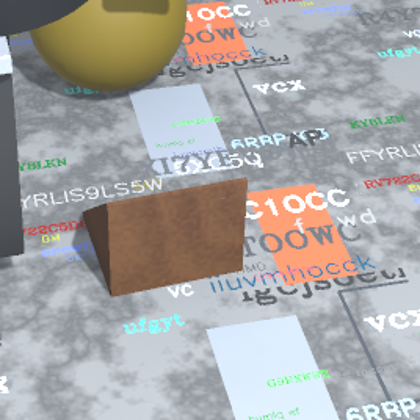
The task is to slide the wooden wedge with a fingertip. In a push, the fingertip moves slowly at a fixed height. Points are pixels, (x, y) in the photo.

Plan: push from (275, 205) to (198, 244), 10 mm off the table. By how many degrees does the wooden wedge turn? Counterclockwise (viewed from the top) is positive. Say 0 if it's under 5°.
-10
